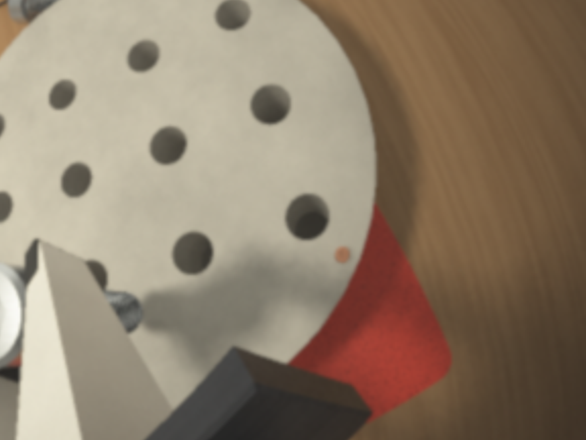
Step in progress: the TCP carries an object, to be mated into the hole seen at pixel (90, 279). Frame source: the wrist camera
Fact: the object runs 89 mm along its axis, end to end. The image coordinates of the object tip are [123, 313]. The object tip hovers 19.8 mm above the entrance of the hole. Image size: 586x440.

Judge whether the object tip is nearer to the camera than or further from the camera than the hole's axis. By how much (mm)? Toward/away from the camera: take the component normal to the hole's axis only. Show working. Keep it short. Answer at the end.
Tip at [123, 313], hole at [90, 279]
Gap along the axis ≈ 19.8 mm
Pushed straight in, it lands at [141, 312]
Its miss has a component of 52.8 px nearer to the camera
Scale that way ≈ 1.82 px/mm
Offset = 52.8 / 1.82 = 29.0 mm
Answer: nearer, 29.0 mm

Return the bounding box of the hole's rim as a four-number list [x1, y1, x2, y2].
[73, 259, 108, 299]

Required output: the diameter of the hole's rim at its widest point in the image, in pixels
39 px

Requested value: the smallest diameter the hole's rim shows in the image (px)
34 px

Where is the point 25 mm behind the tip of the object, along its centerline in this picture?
[95, 314]

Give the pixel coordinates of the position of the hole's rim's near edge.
[108, 279]

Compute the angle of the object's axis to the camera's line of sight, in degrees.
26 degrees
